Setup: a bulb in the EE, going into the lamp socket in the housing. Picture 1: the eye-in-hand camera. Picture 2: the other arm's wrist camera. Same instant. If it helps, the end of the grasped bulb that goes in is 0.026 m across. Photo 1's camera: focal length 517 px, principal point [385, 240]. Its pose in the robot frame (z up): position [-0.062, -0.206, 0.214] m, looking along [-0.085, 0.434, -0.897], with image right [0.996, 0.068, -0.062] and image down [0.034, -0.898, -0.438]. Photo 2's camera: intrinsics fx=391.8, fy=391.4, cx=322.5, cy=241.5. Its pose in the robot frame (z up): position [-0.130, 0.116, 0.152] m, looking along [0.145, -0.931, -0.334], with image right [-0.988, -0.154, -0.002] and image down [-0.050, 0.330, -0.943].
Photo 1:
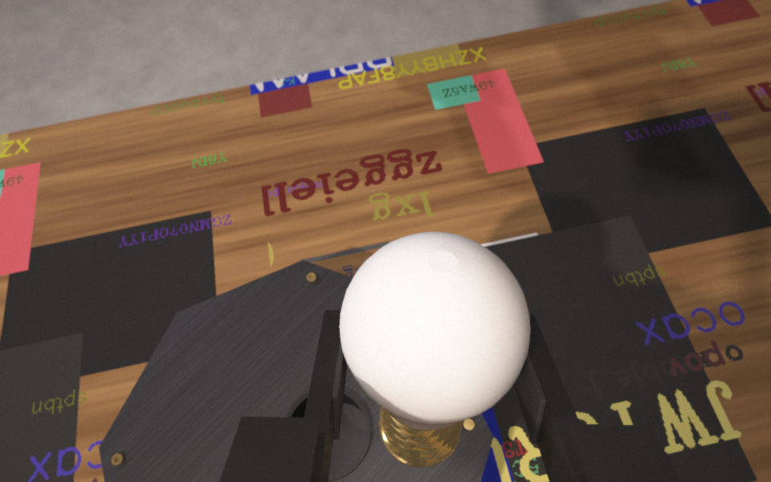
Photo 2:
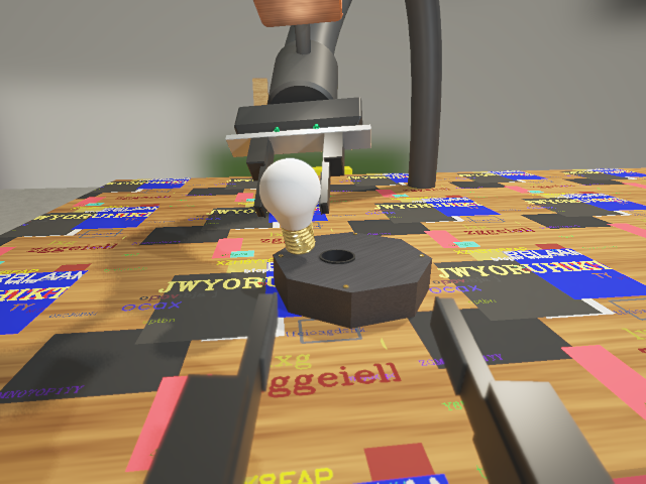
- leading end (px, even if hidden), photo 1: [419, 429]
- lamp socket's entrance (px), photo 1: [326, 431]
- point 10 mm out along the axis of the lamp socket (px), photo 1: [321, 428]
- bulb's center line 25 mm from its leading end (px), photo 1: [424, 388]
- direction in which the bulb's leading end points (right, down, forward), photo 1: [-0.02, 0.72, 0.69]
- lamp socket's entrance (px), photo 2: [337, 255]
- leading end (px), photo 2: [300, 245]
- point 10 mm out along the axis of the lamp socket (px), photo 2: [337, 244]
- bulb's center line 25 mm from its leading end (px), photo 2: [296, 221]
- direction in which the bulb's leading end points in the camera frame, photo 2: [0.11, 0.77, 0.63]
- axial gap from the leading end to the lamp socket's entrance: 8.0 mm
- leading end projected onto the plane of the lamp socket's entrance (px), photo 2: [300, 254]
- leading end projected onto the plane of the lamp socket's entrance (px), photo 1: [419, 431]
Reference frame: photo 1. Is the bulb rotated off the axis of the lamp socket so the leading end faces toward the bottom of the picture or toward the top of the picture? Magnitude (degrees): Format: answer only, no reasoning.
20° down
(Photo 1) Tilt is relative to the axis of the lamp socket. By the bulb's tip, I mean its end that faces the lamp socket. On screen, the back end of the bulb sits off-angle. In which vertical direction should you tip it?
Down
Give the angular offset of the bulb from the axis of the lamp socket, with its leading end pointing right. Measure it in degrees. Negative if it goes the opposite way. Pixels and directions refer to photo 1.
-4
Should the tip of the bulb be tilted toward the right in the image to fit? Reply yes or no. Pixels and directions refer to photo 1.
yes
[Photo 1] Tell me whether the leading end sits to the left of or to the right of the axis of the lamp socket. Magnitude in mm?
31.3 mm right
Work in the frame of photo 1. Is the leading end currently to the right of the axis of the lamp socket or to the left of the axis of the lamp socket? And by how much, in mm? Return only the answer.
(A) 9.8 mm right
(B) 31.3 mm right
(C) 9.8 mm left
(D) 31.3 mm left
B
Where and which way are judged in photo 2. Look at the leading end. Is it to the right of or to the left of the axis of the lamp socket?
left
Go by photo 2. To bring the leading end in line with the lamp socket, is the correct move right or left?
right
